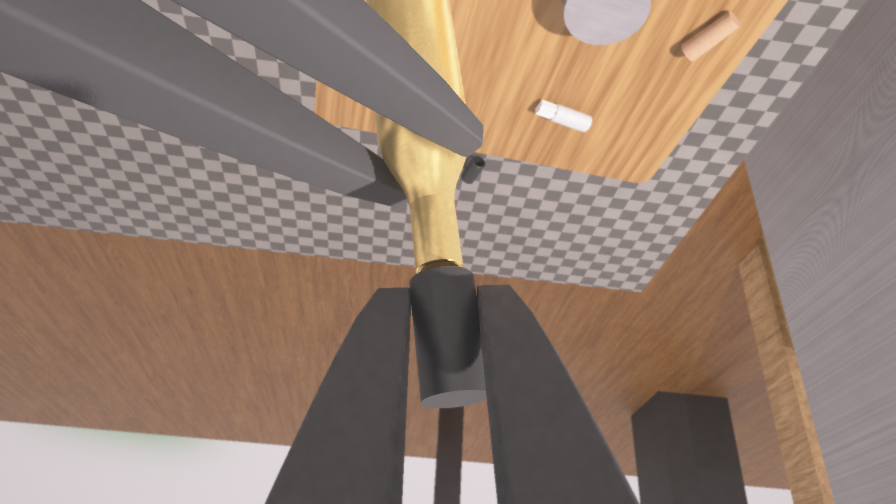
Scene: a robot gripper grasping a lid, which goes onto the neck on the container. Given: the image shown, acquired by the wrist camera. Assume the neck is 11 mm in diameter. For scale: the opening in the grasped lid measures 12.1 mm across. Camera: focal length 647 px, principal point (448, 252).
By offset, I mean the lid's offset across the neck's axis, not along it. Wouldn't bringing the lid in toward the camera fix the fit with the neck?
No
